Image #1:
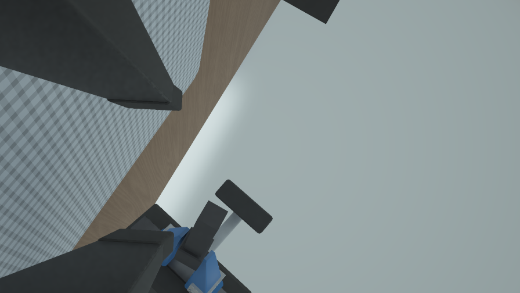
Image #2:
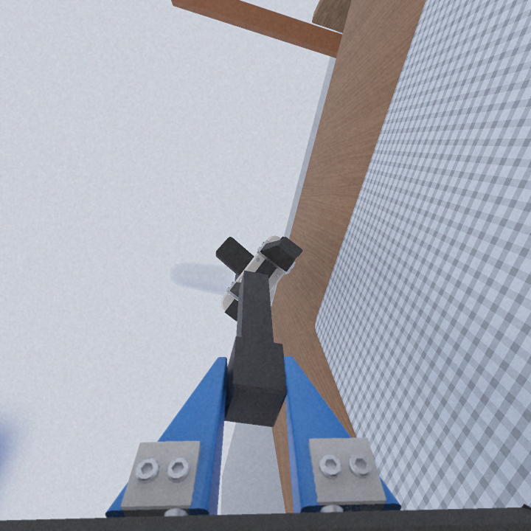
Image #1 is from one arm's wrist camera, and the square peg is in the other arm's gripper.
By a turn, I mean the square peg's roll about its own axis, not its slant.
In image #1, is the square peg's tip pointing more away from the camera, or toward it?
Toward
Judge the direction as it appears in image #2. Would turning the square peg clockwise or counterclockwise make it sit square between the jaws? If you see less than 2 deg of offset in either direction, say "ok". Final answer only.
Counterclockwise
